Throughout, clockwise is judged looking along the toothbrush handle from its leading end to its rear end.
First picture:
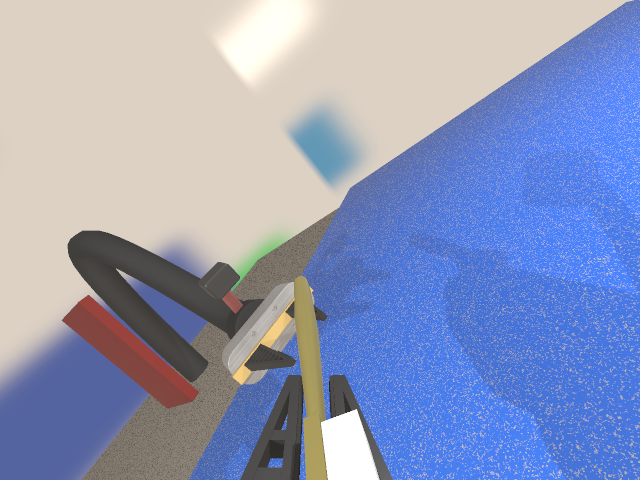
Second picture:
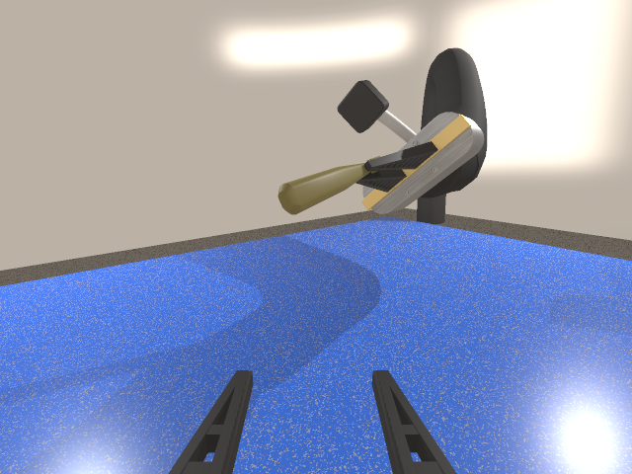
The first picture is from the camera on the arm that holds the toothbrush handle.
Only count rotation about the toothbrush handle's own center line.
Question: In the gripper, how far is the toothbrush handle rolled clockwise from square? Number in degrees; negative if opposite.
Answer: +18.5
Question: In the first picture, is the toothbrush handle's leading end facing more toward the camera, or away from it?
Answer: away
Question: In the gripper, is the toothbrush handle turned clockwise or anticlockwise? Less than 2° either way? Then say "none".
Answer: clockwise
